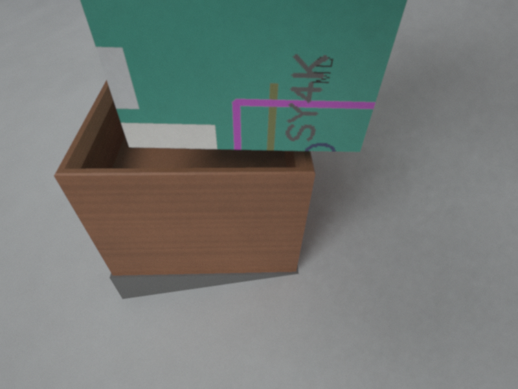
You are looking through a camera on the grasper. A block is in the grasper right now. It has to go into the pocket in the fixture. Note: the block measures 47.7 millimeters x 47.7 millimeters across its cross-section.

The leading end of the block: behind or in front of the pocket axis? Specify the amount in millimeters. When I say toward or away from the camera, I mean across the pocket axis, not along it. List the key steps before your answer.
Leading end at x=248, y=90, pocket at x=198, y=101
Gap along the axis ≈ 5.2 mm
Pushed straight in, it lands at x=248, y=108
Its miss has a component of 8.2 px toward the viewer
Scale that way ≈ 2.07 px/mm
Offset = 8.2 / 2.07 = 4.0 mm
=> 4.0 mm in front
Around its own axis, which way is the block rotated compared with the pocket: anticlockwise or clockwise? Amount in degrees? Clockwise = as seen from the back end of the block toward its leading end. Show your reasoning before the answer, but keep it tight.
Across its leading end, its midline runs from x=154, y=88 to x=341, y=92
Matched to the pocket, that would run from x=154, y=90 to x=340, y=90
So it's rolled about 2° clockwise
=> 2° clockwise
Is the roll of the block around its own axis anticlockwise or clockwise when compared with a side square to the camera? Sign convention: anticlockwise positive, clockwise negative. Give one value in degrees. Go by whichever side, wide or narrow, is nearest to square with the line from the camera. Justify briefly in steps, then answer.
Across its leading end, its midline runs from x=154, y=88 to x=341, y=92
Square to the camera, that would run from x=154, y=89 to x=340, y=91
So it's rolled about 2° clockwise
=> -2
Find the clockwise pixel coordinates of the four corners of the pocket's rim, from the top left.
x=128, y=59, x=280, y=61, x=296, y=161, x=76, y=162
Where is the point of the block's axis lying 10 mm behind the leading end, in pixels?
x=248, y=51
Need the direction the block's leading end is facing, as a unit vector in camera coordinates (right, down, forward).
[-0.03, 0.68, 0.73]
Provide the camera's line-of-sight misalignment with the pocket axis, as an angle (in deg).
58
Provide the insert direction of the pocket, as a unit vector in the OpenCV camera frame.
[-0.03, 0.68, 0.73]
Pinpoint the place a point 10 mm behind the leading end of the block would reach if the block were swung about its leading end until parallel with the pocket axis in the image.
x=248, y=51
